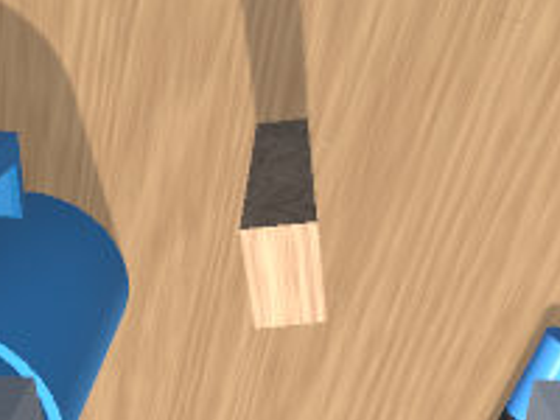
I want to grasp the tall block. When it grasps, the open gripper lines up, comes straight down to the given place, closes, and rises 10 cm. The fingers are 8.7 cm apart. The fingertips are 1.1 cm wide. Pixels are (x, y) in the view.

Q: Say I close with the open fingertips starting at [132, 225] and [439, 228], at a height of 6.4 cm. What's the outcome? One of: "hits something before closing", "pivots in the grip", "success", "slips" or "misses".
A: success
